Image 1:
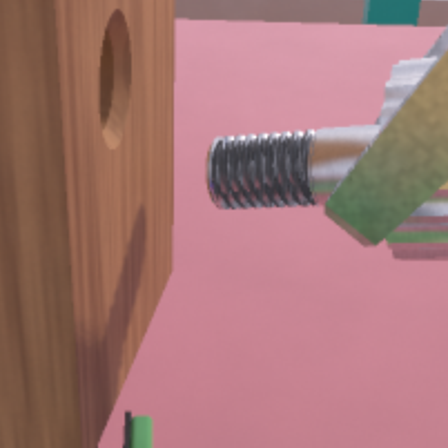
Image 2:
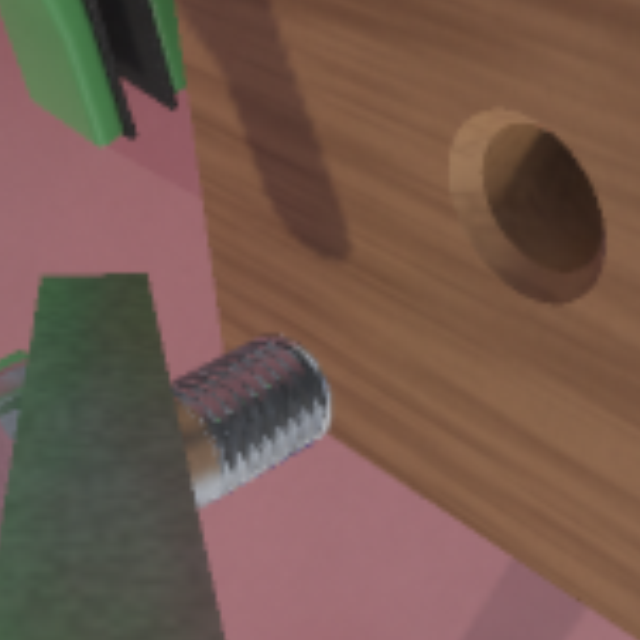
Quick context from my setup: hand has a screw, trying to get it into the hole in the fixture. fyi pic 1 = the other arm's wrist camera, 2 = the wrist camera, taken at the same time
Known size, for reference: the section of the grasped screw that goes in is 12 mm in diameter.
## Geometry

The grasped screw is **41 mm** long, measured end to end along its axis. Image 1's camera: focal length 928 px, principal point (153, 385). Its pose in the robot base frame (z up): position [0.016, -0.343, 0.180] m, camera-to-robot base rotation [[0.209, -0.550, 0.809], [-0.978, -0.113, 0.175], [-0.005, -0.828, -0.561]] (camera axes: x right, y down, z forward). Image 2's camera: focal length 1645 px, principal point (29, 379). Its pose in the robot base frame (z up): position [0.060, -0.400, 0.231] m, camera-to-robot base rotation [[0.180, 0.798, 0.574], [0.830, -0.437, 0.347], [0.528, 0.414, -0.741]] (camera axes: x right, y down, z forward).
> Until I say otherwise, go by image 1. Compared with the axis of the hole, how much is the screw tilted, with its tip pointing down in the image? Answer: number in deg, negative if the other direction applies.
7
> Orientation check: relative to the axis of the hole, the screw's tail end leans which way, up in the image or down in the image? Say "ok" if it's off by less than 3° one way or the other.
Up
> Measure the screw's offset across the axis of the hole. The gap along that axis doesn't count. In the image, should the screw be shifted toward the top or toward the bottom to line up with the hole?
Toward the top
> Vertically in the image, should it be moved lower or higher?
Higher
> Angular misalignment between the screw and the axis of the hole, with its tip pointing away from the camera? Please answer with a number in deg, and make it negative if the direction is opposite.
16
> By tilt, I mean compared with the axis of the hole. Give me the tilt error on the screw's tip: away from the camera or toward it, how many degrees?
Away from the camera, 16°
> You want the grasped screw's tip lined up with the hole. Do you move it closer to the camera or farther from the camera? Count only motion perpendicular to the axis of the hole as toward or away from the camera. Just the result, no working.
Closer
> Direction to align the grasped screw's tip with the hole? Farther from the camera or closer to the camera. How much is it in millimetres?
Closer, 29.5 mm
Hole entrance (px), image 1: (116, 81)
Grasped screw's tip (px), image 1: (219, 173)
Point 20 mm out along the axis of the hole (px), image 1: (269, 89)
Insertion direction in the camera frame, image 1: [-0.98, -0.11, 0.18]
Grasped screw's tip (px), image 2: (287, 389)
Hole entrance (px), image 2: (523, 208)
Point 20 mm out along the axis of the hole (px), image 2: (339, 310)
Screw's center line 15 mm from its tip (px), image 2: (187, 444)
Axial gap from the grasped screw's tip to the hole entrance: 10.7 mm
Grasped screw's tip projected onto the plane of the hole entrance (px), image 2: (369, 342)
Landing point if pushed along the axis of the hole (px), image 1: (154, 168)
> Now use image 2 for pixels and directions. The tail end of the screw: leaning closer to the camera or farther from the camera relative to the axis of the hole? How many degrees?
Closer, 17°
